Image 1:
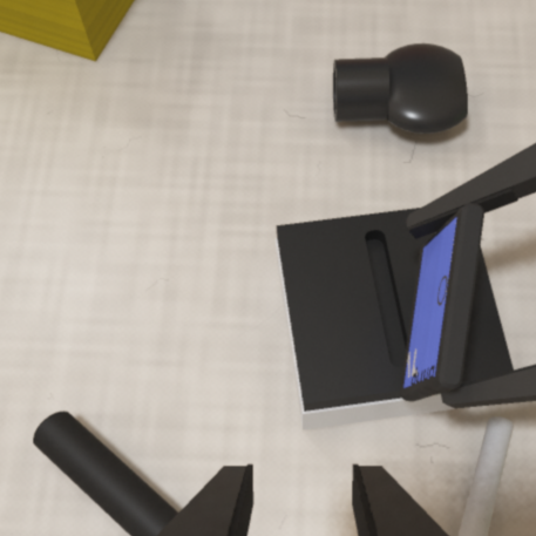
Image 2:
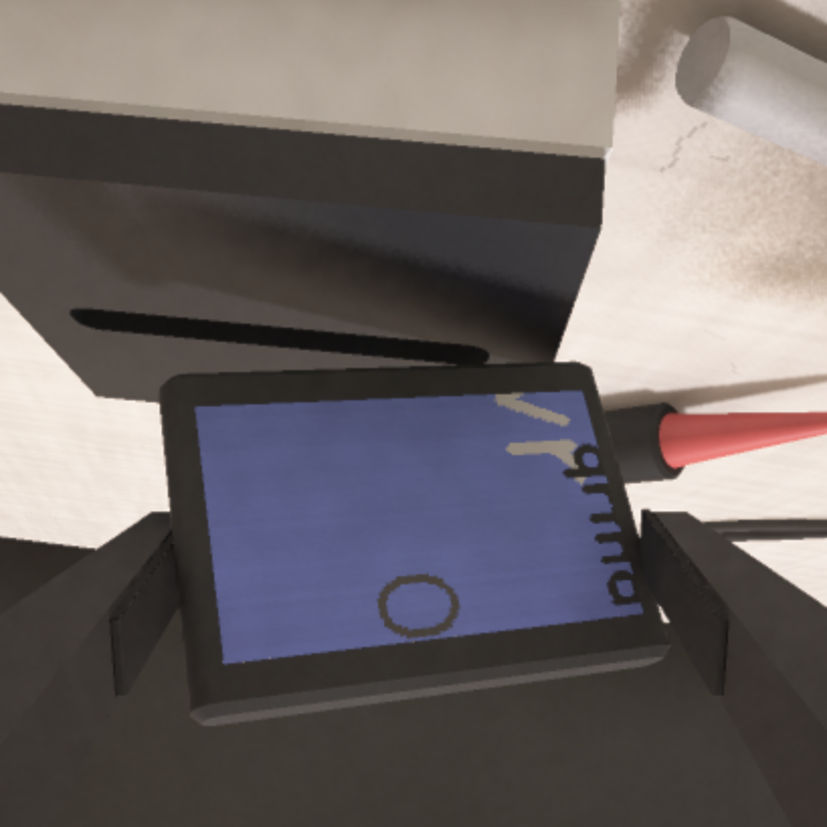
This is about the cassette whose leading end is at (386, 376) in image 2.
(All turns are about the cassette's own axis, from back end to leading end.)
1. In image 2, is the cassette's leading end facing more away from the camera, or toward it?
away
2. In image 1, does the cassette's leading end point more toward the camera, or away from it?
away
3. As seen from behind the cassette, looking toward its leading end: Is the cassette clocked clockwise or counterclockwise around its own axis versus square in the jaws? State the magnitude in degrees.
15.7° clockwise
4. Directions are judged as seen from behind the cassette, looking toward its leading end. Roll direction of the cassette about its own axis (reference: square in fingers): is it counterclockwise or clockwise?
clockwise
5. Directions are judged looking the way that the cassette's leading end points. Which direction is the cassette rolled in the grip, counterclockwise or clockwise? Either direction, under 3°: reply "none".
clockwise
